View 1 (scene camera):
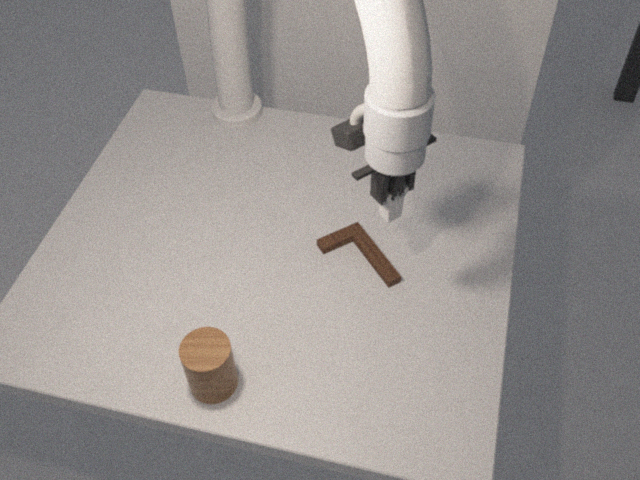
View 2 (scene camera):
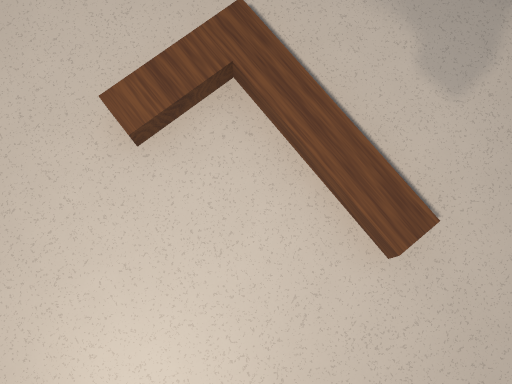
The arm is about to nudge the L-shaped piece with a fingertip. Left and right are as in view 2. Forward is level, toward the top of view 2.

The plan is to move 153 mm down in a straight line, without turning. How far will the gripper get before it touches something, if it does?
All the way
